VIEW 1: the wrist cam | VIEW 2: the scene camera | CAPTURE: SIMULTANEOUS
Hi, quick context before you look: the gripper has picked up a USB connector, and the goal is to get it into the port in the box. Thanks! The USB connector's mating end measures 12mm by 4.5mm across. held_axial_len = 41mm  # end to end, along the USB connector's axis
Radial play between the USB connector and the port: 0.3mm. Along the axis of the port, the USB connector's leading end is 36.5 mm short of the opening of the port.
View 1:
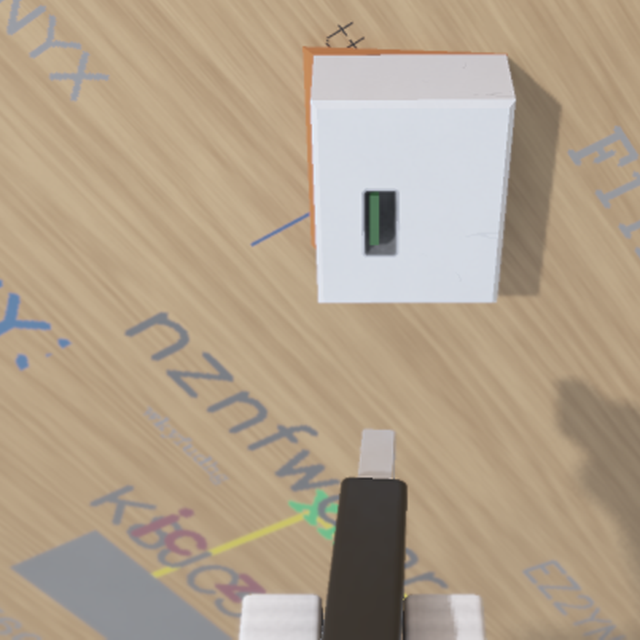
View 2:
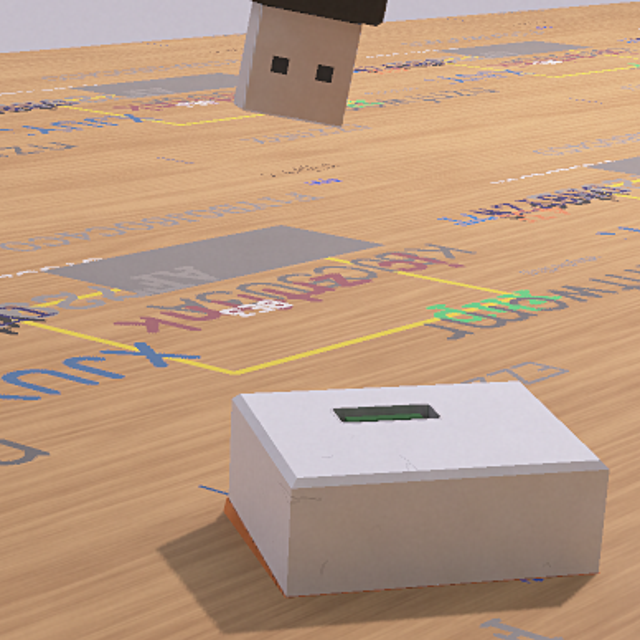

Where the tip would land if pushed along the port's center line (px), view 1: [376, 291]
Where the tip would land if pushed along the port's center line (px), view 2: [275, 417]
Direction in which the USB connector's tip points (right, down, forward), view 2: [-0.21, 0.94, 0.27]
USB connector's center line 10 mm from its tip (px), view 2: [304, 28]
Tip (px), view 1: [378, 463]
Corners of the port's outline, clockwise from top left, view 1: [363, 190], [397, 190], [396, 255], [364, 255]
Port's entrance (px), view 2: [386, 413]
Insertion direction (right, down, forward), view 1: [0.00, -0.62, 0.78]

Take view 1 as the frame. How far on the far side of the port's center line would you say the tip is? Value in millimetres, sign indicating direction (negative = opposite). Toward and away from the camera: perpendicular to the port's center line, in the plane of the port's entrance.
+13.9

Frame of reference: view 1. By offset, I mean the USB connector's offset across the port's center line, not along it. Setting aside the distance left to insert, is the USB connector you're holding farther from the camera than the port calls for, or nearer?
Farther
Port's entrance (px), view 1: [380, 223]
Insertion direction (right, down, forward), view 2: [-0.07, 0.92, 0.38]
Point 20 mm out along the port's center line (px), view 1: [382, 308]
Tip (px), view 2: [287, 116]

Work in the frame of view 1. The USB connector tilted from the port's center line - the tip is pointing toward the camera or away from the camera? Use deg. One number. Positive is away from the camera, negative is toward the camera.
+10

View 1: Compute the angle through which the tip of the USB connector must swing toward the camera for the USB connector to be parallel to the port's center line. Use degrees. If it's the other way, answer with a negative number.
+10

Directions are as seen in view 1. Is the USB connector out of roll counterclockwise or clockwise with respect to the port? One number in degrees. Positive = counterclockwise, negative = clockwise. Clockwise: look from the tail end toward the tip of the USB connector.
0
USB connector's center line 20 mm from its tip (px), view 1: [370, 568]
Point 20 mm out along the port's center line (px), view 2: [396, 255]

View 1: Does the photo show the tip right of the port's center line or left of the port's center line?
Left

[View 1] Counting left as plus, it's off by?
0.8 mm

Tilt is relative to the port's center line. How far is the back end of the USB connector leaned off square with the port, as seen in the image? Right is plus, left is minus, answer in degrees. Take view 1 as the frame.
-4°

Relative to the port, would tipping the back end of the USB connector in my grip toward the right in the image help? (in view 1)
Yes

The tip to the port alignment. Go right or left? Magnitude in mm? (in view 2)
Right, 13.5 mm

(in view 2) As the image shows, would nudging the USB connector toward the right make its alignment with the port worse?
No
